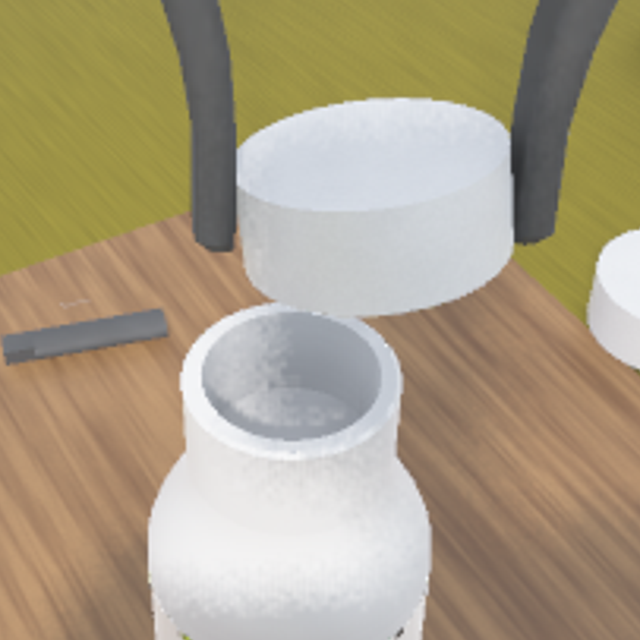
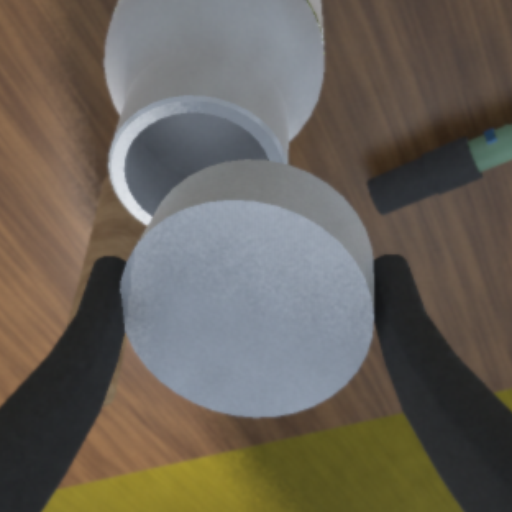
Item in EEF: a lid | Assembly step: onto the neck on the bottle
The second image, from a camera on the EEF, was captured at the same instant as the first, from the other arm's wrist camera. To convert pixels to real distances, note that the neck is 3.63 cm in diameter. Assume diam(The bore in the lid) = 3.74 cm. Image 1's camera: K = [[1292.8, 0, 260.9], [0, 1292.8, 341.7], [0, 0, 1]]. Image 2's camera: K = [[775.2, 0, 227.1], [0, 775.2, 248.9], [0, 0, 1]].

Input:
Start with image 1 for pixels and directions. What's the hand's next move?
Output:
Swing the lid's rear end 8 deg to the right and 12 deg nearer to the camera, pivoting on its leading end. Shift the lid 12.7 mm to the left and 1.6 mm nearer to the camera. Then guide it straight on.

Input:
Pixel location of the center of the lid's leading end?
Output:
(377,250)

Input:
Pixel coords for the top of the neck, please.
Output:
(291,373)

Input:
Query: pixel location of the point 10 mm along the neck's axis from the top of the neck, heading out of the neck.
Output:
(292,329)

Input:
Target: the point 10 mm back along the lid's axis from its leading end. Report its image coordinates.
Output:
(371,189)

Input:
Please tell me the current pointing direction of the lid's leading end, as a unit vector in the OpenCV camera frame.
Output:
[0.13, 0.85, 0.51]

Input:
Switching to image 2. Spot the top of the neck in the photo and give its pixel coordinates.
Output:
(197,176)

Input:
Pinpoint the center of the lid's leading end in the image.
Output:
(257,266)

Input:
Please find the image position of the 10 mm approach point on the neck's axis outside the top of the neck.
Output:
(193,207)

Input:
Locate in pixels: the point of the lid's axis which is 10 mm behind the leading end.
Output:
(249,296)

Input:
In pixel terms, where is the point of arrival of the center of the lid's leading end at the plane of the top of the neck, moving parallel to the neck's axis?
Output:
(261,179)

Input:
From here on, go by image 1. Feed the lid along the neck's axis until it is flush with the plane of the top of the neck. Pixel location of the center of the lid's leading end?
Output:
(368,369)
